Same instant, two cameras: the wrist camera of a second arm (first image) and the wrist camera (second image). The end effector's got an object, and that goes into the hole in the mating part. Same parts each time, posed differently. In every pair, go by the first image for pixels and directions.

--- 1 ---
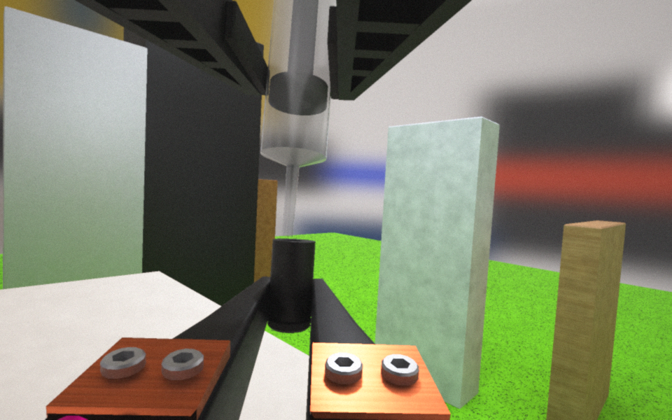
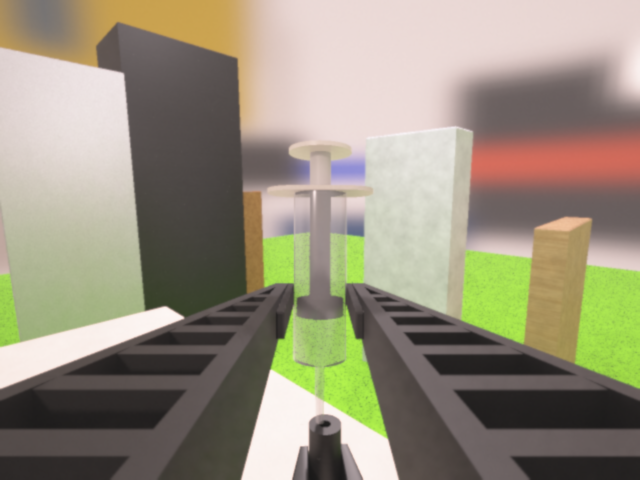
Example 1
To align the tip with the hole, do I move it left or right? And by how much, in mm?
right, 2 mm
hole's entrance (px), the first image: x=294, y=240
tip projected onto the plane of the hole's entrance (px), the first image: x=287, y=240
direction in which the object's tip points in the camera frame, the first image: [-0.06, 0.99, -0.10]

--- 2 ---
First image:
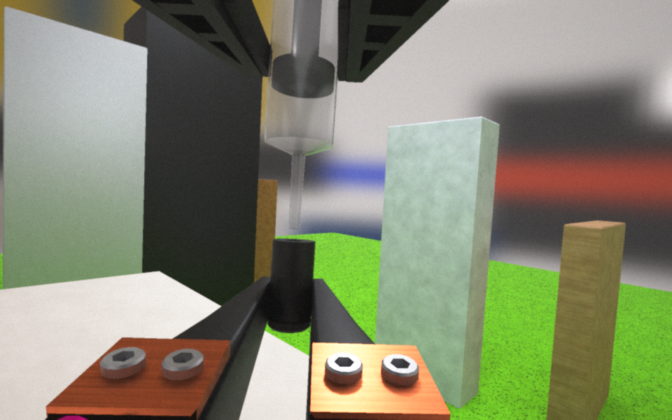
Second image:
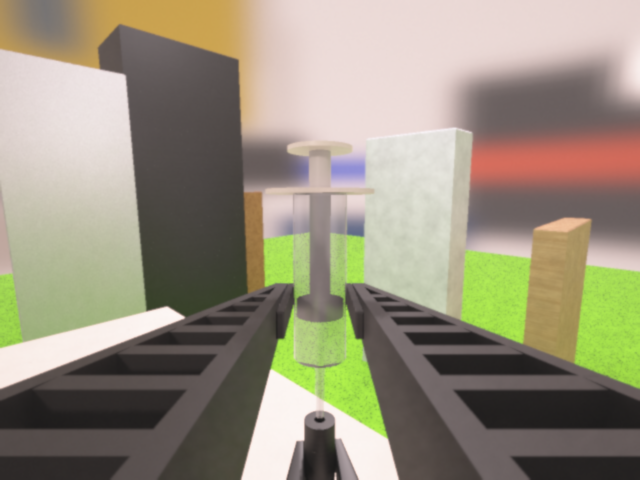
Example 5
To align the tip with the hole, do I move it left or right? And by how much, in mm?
0 mm
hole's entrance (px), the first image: x=294, y=240
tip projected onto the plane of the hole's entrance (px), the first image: x=293, y=241
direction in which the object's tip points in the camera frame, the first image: [-0.06, 1.00, -0.01]

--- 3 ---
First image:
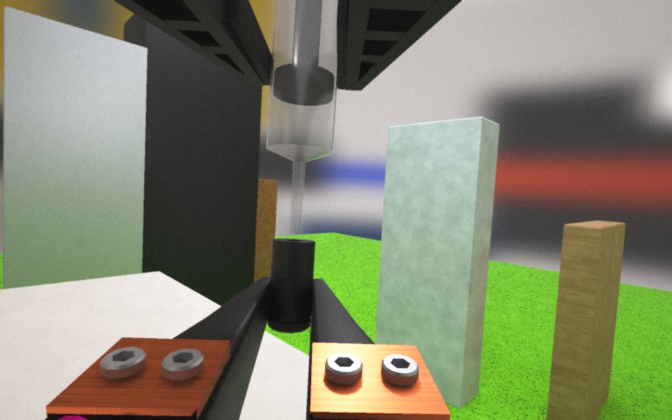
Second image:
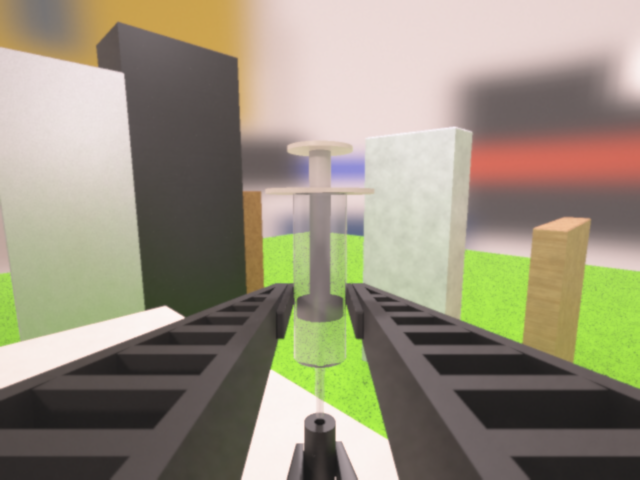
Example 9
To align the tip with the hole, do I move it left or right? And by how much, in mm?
0 mm
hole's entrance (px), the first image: x=294, y=240
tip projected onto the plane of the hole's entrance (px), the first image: x=294, y=240
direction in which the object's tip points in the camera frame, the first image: [-0.06, 1.00, -0.01]

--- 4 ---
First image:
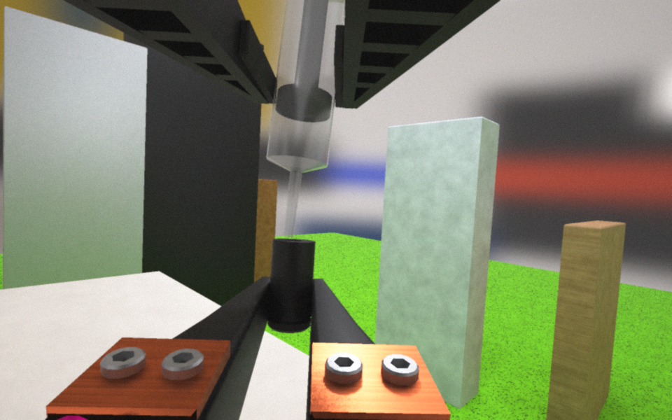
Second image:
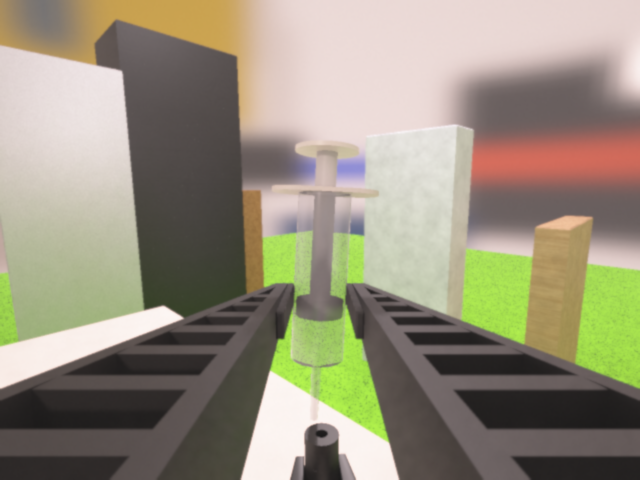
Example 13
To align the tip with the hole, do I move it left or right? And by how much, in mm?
right, 2 mm
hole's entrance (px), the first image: x=294, y=240
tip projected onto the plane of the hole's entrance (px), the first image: x=288, y=237
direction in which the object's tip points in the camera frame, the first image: [-0.11, 0.99, -0.06]

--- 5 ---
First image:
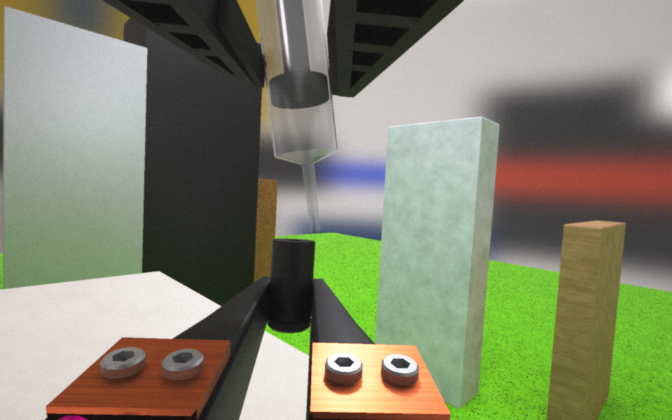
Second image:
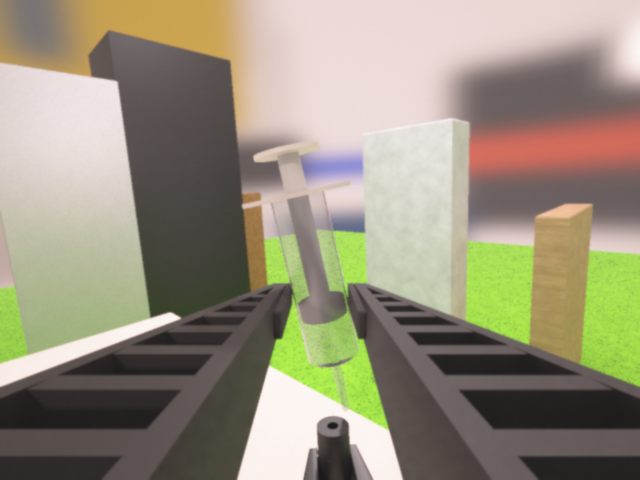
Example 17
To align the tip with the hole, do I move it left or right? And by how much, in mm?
left, 6 mm
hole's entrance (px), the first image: x=294, y=240
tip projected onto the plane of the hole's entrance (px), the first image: x=314, y=240
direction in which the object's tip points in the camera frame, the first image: [0.11, 0.99, 0.04]
